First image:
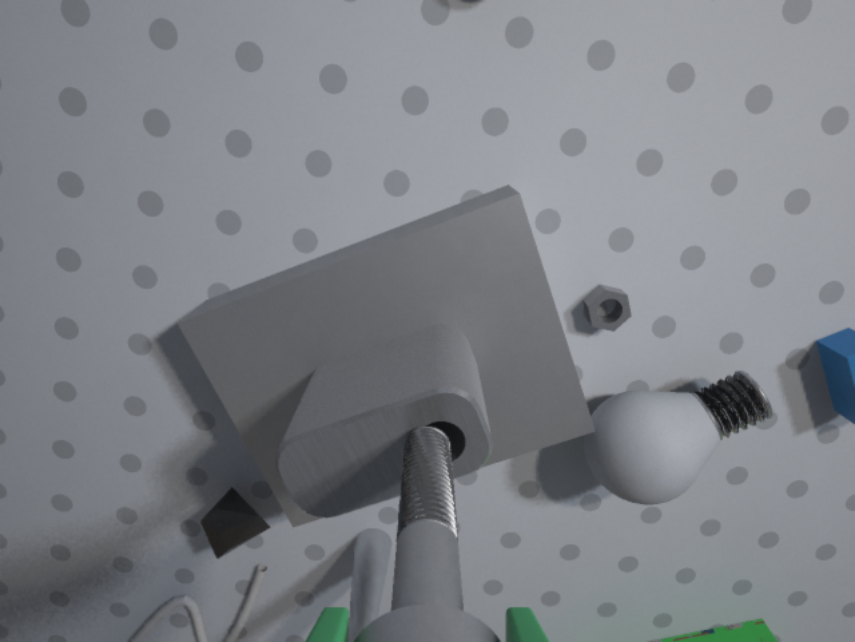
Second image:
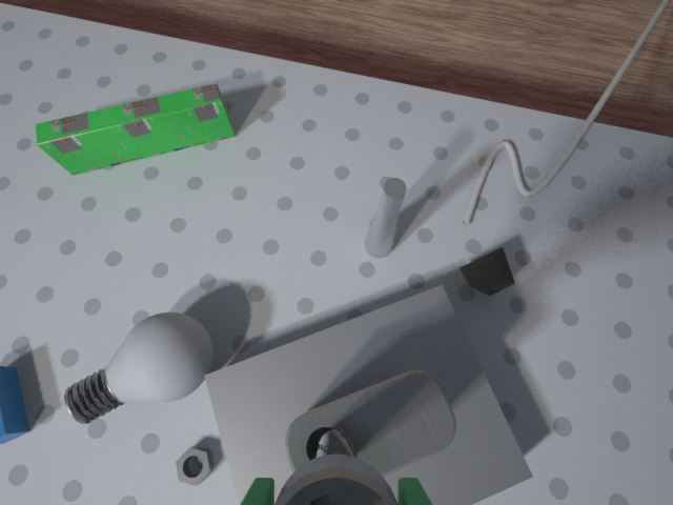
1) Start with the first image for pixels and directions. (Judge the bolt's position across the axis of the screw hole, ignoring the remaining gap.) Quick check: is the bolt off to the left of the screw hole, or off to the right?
It's off to the left.
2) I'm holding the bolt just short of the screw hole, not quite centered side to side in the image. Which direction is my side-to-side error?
Leftward.
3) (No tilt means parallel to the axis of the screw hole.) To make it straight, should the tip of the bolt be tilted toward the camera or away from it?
The tip should be tilted 5° toward the camera.
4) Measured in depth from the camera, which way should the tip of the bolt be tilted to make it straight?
Toward the camera
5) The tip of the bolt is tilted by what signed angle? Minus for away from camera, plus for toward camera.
-5°
